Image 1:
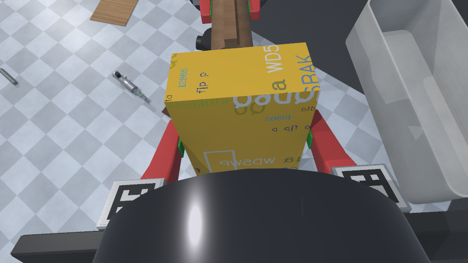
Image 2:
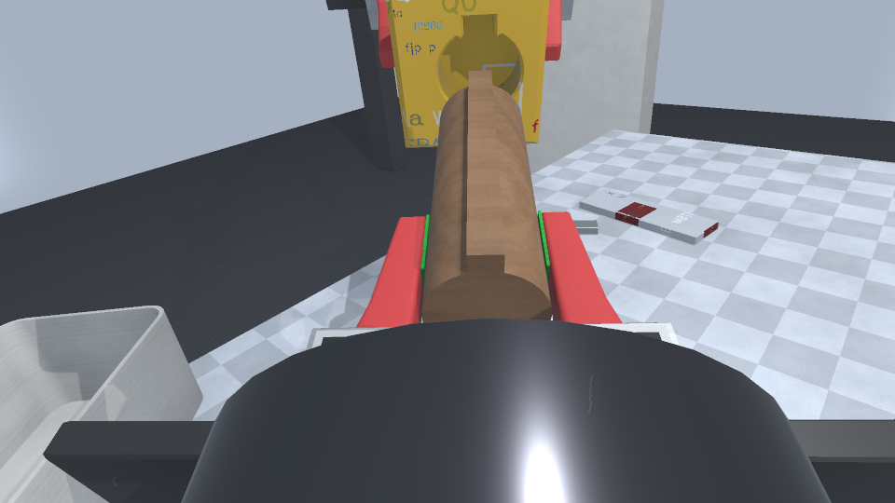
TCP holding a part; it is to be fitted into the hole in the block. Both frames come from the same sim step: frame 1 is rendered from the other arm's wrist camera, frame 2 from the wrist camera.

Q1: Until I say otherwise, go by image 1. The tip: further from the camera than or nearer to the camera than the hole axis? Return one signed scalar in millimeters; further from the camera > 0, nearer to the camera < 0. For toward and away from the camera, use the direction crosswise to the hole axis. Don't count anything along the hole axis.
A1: 3.6
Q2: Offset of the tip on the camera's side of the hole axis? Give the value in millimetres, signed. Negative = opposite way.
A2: -3.6
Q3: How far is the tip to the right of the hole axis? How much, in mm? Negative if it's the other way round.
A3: 0.2
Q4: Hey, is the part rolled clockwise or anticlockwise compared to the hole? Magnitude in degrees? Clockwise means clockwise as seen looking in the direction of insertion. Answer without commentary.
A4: 0°
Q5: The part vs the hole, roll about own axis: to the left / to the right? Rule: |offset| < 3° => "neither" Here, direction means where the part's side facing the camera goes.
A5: neither
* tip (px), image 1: (233, 64)
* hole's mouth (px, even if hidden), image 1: (234, 97)
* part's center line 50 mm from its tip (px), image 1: (230, 16)
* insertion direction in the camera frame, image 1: [0.04, 0.82, -0.58]
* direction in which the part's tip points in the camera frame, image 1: [0.04, 0.82, -0.58]
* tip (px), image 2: (480, 123)
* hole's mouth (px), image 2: (479, 73)
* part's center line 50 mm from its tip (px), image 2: (483, 224)
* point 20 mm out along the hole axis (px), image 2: (480, 99)
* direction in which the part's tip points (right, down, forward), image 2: [0.04, -0.68, 0.73]
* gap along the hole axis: 29.3 mm
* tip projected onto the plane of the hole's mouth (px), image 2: (479, 83)
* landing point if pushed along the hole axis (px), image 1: (234, 102)
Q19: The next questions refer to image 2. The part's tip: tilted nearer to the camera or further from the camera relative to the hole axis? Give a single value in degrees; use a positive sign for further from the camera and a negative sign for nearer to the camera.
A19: 0
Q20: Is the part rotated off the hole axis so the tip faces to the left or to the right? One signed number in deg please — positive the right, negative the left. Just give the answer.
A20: 0
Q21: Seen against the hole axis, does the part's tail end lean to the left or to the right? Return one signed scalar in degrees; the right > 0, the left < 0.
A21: 0
